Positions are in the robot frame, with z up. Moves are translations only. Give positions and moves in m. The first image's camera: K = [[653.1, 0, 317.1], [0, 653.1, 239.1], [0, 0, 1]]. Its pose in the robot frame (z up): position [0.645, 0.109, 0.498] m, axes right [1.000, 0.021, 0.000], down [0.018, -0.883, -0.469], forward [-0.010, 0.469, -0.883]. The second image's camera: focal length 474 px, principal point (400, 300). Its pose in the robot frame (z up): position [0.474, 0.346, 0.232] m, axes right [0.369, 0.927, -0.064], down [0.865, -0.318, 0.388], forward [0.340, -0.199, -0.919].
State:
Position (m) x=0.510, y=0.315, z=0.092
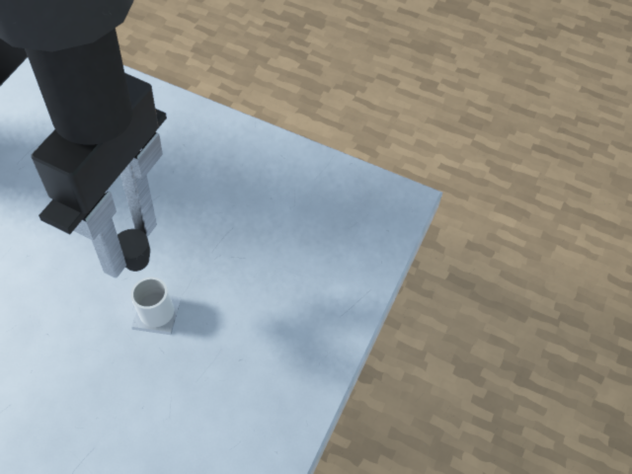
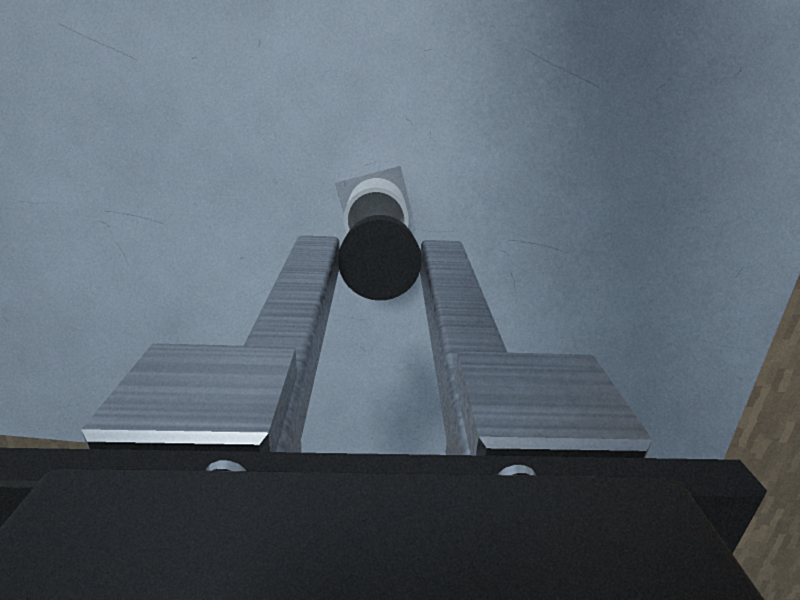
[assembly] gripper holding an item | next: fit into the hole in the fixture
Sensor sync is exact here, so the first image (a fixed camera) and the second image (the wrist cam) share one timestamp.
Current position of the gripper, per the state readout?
x=0.510, y=0.315, z=0.092
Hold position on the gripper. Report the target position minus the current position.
x=0.000, y=0.000, z=0.000
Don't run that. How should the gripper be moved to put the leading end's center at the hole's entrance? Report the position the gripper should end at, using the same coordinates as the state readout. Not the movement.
x=0.510, y=0.308, z=0.050
